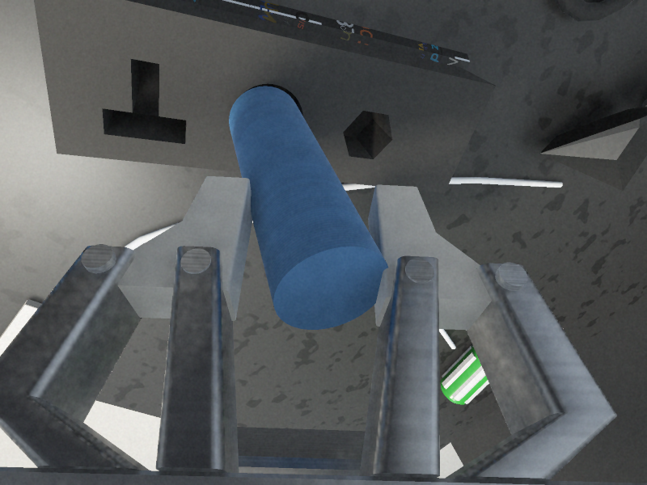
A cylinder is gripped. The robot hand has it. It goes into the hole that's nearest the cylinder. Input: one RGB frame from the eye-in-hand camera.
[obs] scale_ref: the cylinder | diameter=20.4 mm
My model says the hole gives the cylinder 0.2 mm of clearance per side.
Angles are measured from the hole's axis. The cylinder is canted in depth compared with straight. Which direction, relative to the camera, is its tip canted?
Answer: Toward the camera
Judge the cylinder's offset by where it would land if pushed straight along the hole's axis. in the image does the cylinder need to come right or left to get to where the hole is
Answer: right
